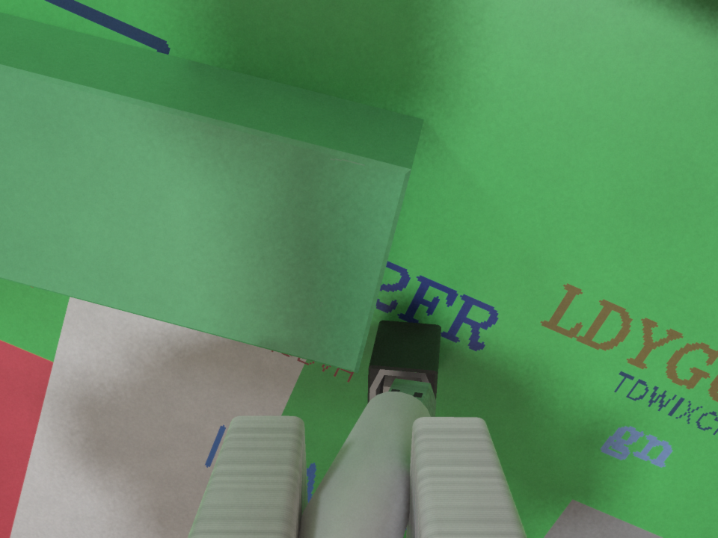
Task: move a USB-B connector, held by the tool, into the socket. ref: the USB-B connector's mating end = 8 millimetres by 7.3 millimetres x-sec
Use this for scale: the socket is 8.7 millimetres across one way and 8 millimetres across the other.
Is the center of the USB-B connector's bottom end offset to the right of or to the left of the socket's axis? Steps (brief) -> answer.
Tip at (411, 401), socket at (401, 396)
Gap along the axis ≈ 4.6 mm
Pushed straight in, it lands at (413, 385)
Its miss has a component of 10.4 px right
Scale that way ≈ 6.04 px/mm
Offset = 10.4 / 6.04 = 1.7 mm
Answer: Right
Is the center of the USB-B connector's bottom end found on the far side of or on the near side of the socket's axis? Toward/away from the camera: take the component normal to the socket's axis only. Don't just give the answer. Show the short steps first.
Tip at (411, 401), socket at (401, 396)
Gap along the axis ≈ 4.6 mm
Pushed straight in, it lands at (413, 385)
Its miss has a component of 12.9 px to the near side
Scale that way ≈ 4.98 px/mm
Offset = 12.9 / 4.98 = 2.6 mm
Answer: Near side
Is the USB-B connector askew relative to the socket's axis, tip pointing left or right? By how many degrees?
Right, 7 degrees
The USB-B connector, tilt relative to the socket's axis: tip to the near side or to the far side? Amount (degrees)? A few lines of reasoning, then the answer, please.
If it were straight, the USB-B connector would be seen about 36° from end-on
It's seen about 24° from end-on
Its back end leans 36 - 24 = 12° to the near side, so its tip points to the far side
Answer: Far side, 12 degrees
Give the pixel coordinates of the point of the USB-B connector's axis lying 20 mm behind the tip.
(385, 458)
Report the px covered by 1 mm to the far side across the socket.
4.9
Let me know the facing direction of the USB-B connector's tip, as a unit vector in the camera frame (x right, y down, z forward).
[0.24, -0.21, 0.95]
